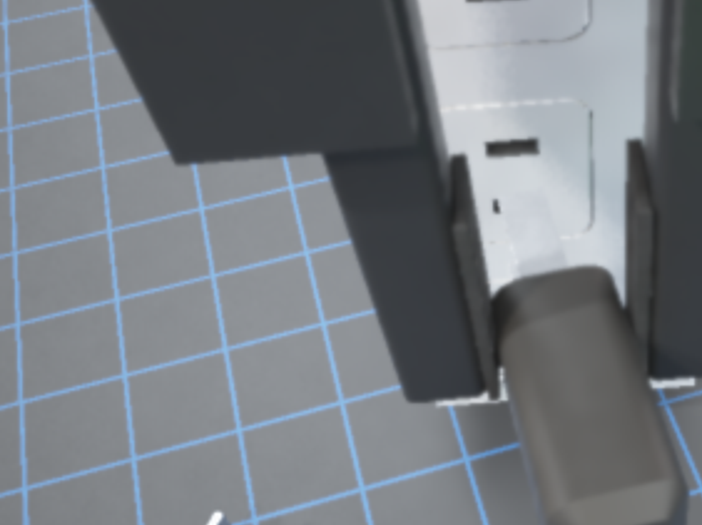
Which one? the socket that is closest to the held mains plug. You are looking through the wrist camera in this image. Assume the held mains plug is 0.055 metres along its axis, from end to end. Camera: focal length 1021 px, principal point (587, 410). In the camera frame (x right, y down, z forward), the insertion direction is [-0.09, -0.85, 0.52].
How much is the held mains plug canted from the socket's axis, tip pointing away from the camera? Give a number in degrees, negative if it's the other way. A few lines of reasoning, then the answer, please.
If it were straight, the held mains plug would be seen about 48° from end-on
It's seen about 45° from end-on
Its rear end leans 48 - 45 = 3° towards the camera, so its tip points away from the camera
Final answer: +3
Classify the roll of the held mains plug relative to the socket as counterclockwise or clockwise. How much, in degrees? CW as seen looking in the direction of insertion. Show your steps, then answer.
Across its tip, its midline runs from (502, 231) to (546, 222)
Matched to the socket, that would run from (502, 231) to (546, 223)
So it's rolled about 1° counterclockwise
Final answer: 1 degree counterclockwise
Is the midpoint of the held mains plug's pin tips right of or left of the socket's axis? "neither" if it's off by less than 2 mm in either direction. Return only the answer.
neither
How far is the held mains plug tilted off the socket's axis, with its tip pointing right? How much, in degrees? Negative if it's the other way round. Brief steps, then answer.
Tip at (524, 227)
30 mm back along its center line: (573, 391)
If it were straight, that would be at (538, 405)
The difference has a component of 36.1 px right
At about 7.91 px/mm, that's 36.1 / 7.91 = 4.6 mm
Its rear end leans asin(4.6 / 30) = 9° that way, so its tip points left
Final answer: -9
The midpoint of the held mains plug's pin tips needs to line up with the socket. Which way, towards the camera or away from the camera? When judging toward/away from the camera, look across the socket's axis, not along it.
Away
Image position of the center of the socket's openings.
(515, 177)
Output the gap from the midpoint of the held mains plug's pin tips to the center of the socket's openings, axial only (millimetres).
18.5
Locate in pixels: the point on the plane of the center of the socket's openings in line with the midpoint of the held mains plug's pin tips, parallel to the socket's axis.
(517, 134)
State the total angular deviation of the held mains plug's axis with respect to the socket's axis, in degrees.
10
